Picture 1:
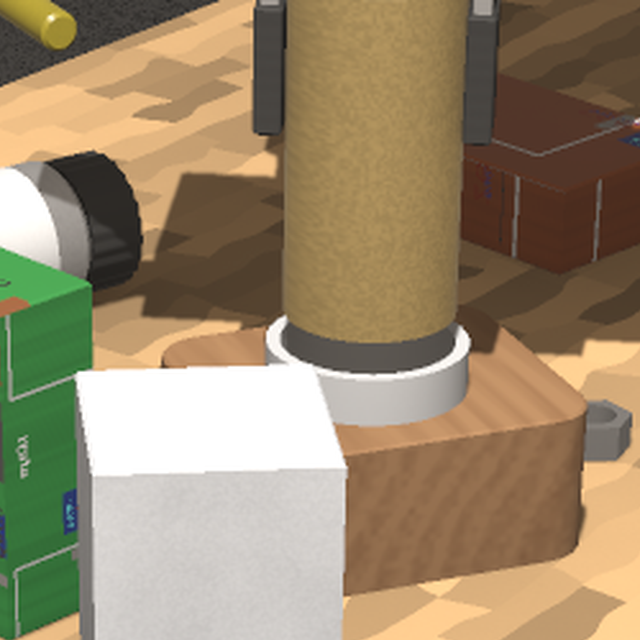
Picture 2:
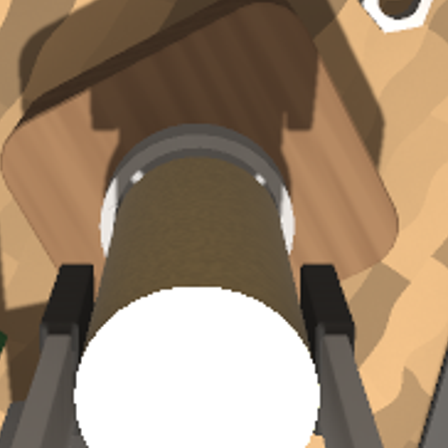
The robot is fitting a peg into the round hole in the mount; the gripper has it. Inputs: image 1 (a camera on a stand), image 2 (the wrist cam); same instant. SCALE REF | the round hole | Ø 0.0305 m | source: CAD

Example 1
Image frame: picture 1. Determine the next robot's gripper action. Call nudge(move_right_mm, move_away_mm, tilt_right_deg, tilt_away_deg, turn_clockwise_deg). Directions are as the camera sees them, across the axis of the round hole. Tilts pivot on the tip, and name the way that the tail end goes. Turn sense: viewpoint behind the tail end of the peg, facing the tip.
nudge(-0.2, -0.2, 0, 0, 0)
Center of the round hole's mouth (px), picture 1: (367, 339)
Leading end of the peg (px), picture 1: (369, 309)
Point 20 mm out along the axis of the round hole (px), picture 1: (371, 228)
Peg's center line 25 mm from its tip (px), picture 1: (373, 168)
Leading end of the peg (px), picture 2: (197, 238)
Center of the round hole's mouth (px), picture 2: (197, 229)
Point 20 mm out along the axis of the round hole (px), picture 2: (197, 270)
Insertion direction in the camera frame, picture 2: [0.00, -0.27, 0.96]
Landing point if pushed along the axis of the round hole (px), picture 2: (197, 228)
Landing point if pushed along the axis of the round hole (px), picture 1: (368, 339)
